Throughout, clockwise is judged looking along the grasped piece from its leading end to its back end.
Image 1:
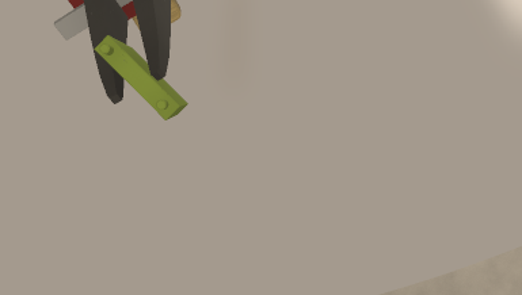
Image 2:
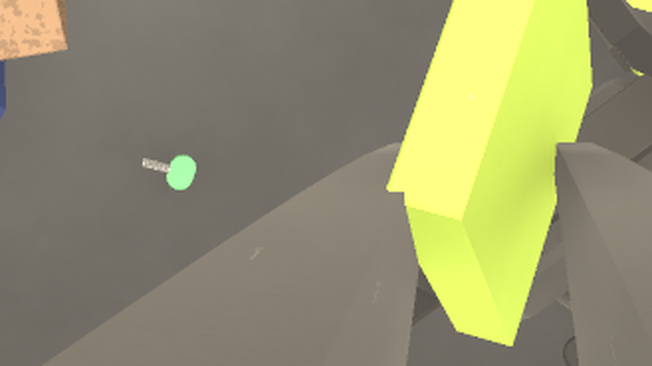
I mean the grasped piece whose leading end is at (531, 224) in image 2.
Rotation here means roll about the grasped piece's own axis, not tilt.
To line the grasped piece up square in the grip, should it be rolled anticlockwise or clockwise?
Clockwise
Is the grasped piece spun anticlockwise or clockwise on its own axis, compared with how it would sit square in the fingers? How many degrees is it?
17° anticlockwise
